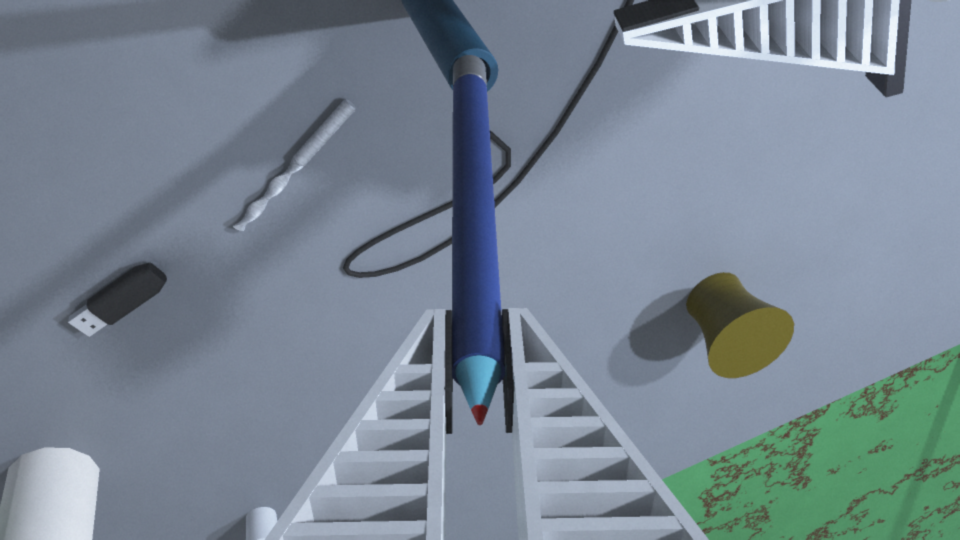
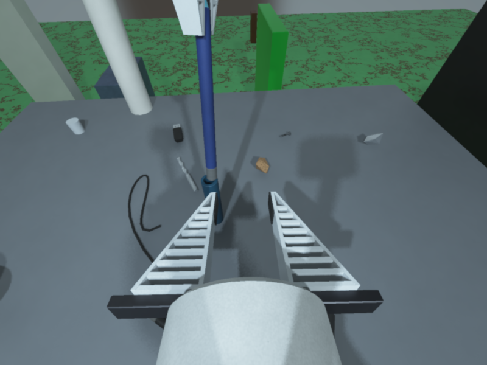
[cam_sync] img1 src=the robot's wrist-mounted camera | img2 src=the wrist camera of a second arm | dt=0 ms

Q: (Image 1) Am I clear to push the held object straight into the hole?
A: No. Tilt the held object's tail end 14° right, pivoting on its leading end. Shift the held object 1.7 mm right and 2.6 mm down in the image. Then slide it straight in.
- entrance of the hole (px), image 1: (473, 74)
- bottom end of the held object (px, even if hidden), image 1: (469, 68)
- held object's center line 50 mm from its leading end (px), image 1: (471, 149)
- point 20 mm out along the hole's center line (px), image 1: (490, 101)
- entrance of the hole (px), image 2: (209, 179)
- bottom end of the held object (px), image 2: (212, 178)
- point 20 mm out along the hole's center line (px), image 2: (206, 166)
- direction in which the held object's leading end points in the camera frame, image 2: [-0.04, 0.80, 0.59]
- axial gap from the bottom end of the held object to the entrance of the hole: 1.2 mm
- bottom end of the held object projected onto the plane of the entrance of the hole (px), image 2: (212, 179)
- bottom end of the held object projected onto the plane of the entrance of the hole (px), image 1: (468, 67)
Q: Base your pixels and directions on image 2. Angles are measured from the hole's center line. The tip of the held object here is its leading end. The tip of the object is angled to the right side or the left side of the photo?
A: It is angled to the left side.
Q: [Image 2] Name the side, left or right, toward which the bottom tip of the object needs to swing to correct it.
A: right
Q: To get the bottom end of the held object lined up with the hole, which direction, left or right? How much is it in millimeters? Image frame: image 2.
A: left, 3.1 mm
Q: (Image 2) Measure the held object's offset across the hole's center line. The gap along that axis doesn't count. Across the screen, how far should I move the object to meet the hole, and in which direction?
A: 3.1 mm to the left
